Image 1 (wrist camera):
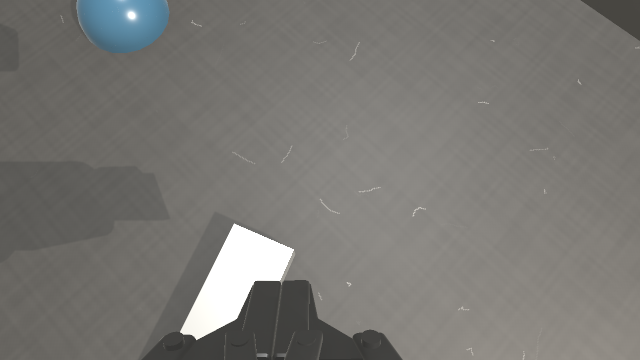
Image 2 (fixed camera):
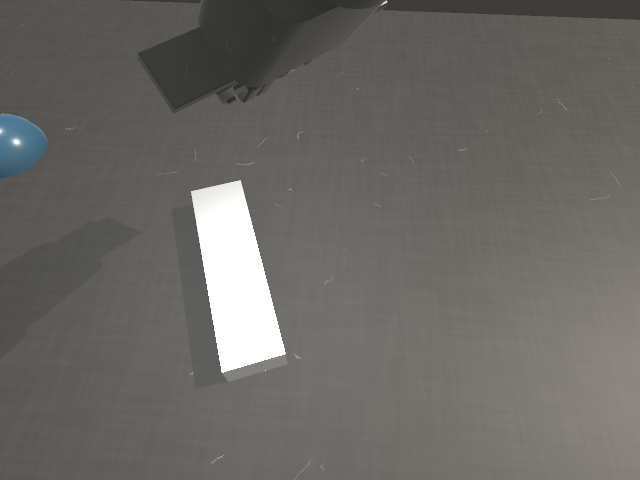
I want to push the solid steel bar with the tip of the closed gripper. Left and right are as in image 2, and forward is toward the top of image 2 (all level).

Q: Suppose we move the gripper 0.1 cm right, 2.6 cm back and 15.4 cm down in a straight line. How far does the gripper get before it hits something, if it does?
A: About 10.9 cm
